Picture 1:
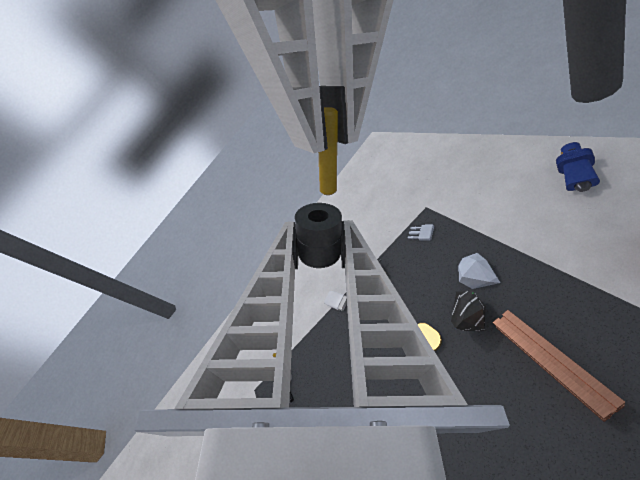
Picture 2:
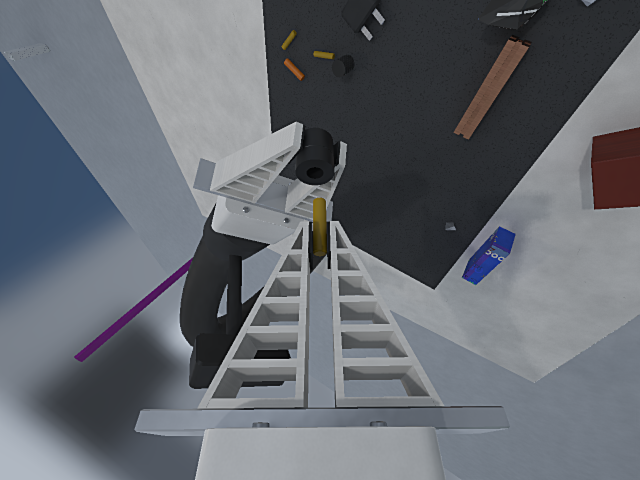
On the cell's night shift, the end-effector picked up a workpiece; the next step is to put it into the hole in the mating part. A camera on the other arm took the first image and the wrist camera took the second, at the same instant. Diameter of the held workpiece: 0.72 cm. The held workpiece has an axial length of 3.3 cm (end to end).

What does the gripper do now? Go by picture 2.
Shift the workpiece 2.4 mm left and 5.4 mm to the near side. Then slide it straight in.
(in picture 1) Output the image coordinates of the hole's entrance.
x=318, y=215
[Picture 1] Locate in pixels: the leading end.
x=328, y=191
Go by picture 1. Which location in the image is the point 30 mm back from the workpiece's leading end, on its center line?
x=327, y=117
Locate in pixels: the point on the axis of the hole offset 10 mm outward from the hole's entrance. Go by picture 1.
x=317, y=197
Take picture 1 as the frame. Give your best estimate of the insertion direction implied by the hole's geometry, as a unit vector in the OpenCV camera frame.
[0.03, 0.76, 0.65]
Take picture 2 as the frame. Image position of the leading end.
x=319, y=200
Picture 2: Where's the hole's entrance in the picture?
x=315, y=173
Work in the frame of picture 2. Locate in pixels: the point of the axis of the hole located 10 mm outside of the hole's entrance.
x=315, y=187
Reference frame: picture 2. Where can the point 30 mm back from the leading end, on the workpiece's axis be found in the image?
x=319, y=249
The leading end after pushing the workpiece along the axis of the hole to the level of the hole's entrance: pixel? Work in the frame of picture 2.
x=319, y=179
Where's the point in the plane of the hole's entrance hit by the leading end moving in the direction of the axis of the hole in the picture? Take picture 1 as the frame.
x=328, y=220
